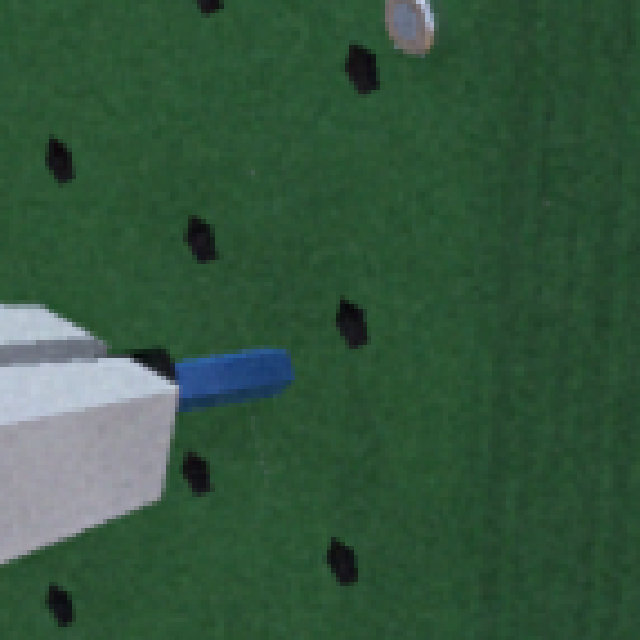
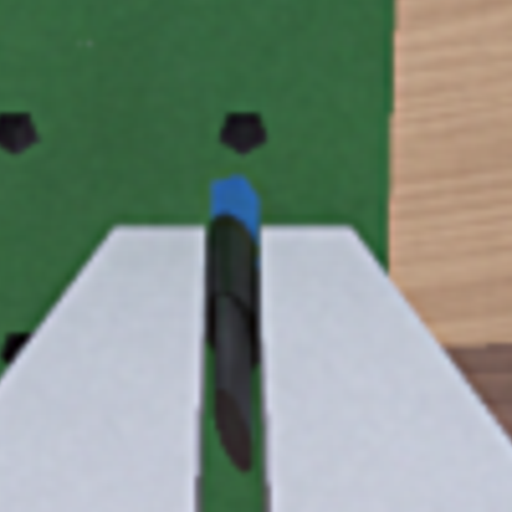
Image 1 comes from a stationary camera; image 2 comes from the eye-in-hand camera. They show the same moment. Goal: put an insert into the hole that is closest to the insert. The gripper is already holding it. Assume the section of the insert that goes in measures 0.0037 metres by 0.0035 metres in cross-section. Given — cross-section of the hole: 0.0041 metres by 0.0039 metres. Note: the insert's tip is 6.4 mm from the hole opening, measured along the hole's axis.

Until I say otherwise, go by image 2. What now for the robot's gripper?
Tilt the insert's tail end 11 degrees to the far side, pivoting on its leading end. Twist it 17 degrees clockwise, as seen from its tail end. Move the insert 0.8 mm right and 2.0 mm to the near side. Then push it straight in.
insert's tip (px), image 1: [279, 369]
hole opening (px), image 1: [351, 324]
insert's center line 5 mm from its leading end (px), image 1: [228, 378]
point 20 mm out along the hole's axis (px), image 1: [144, 403]
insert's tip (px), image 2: [232, 196]
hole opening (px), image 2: [243, 132]
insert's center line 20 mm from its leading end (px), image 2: [232, 297]
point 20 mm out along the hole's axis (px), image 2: [244, 270]
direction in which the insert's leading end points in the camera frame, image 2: [0.00, -0.26, 0.97]
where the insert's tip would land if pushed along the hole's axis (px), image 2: [232, 155]
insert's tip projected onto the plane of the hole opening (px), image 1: [343, 344]
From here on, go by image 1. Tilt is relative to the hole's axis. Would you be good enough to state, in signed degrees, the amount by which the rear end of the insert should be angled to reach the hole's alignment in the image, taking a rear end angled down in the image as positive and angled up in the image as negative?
+9°
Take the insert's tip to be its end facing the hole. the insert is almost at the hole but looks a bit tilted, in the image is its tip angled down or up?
its tip is angled down.
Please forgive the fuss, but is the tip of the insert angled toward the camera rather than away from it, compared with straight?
No
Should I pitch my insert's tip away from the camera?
No.
